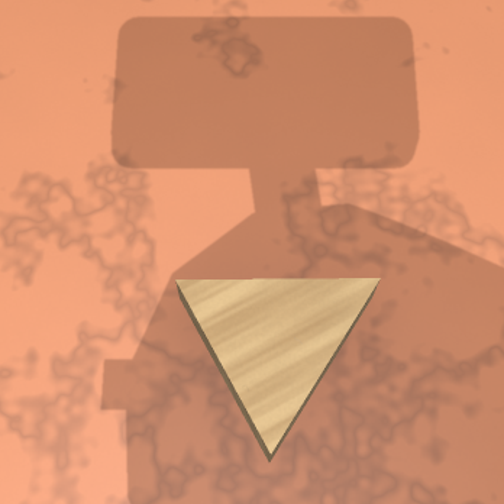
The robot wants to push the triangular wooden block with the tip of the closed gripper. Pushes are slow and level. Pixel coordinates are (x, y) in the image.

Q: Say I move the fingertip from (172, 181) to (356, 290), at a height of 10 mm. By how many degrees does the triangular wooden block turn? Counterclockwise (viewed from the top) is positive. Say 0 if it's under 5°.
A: -16
